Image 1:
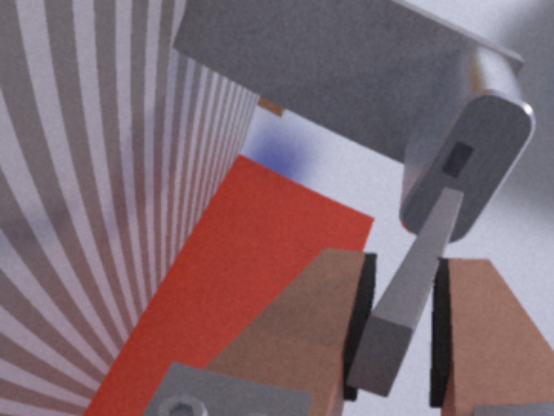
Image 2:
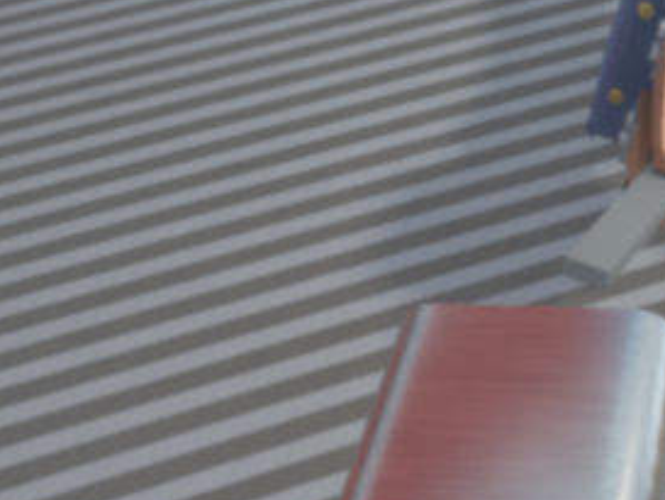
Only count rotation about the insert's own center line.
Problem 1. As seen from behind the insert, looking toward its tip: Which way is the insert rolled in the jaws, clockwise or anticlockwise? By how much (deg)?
Clockwise, 11 degrees
